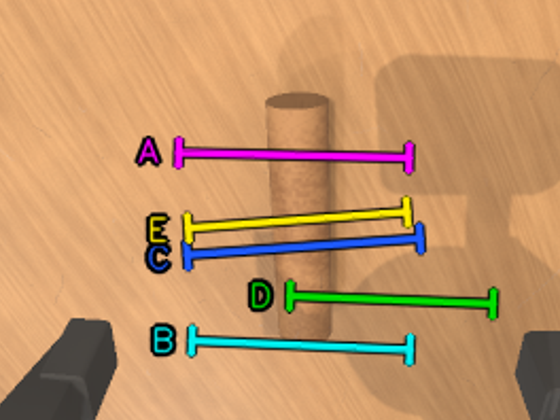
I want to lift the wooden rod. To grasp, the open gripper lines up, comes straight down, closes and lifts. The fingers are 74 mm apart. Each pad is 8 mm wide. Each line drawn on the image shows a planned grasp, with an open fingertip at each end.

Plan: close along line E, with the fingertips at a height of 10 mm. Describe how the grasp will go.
It's held firmly, and lifts cleanly.
